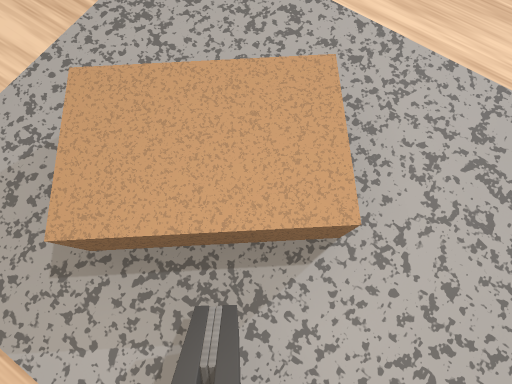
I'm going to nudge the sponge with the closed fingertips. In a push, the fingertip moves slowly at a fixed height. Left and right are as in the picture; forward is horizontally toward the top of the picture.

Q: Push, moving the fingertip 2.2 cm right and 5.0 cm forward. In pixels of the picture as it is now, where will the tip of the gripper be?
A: [273, 192]

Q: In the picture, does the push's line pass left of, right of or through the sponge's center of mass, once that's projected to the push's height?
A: Right of it

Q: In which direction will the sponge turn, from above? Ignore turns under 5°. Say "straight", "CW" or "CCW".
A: CCW
